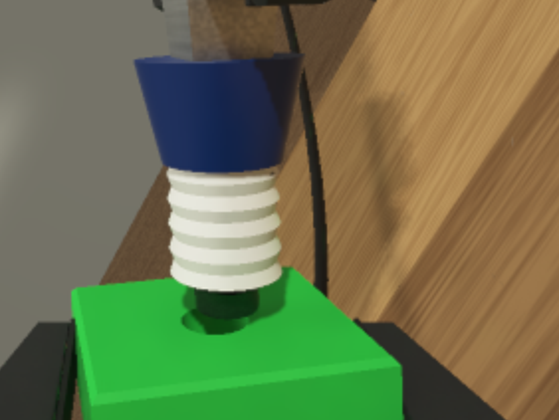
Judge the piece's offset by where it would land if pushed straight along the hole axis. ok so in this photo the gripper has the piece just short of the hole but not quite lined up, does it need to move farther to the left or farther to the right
farther to the left
